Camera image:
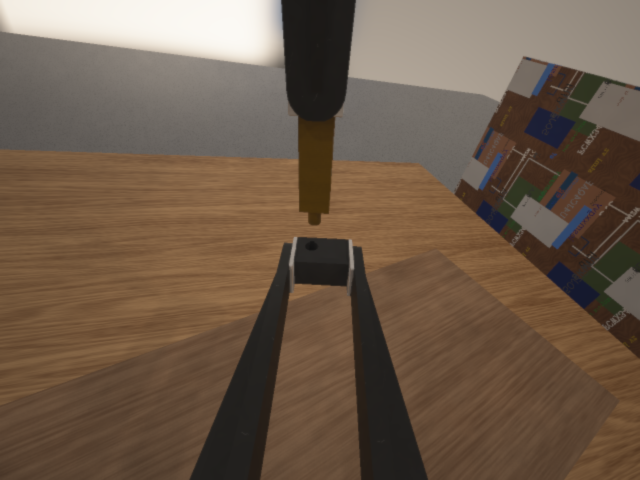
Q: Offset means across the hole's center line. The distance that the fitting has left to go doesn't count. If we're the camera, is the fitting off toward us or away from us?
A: toward us
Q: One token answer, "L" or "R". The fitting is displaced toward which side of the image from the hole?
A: R
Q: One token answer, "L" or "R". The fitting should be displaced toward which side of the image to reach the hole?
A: L
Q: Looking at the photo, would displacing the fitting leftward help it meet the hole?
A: Yes
